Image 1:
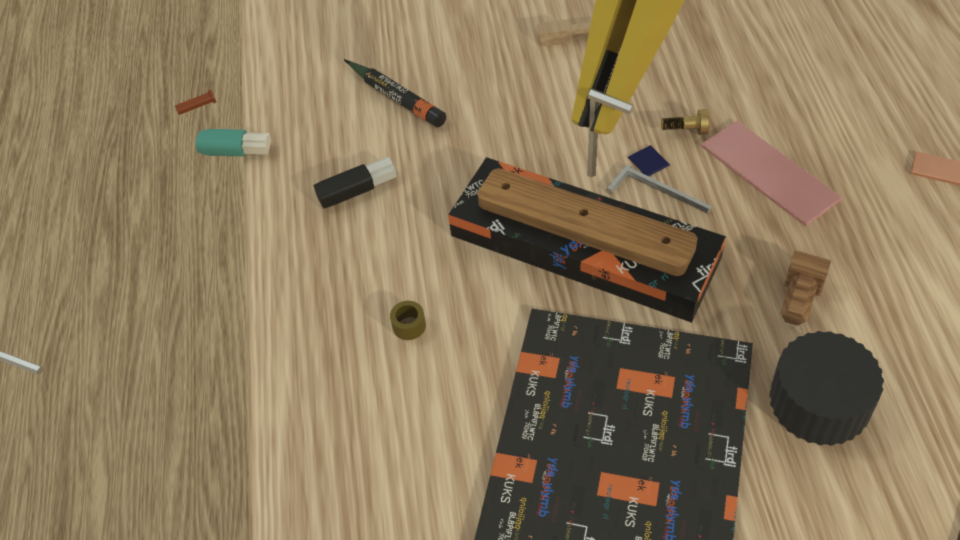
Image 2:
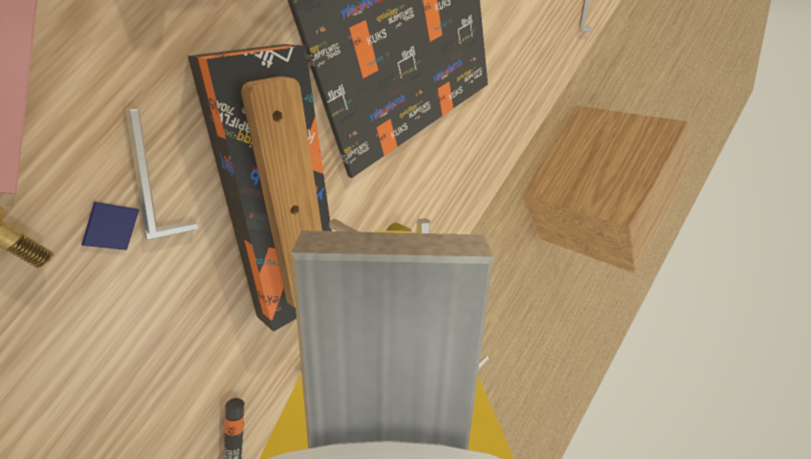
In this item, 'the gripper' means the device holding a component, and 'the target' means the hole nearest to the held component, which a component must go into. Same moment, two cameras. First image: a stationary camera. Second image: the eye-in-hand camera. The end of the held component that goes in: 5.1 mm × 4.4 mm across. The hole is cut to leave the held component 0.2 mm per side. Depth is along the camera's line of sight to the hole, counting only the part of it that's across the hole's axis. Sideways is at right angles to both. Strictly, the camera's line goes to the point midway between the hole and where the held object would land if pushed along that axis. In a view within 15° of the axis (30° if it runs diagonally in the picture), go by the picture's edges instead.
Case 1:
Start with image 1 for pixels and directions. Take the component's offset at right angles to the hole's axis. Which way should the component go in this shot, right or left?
It should go left.
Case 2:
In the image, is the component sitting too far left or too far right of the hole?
Right
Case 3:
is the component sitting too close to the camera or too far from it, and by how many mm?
too close to the camera, 1.5 mm
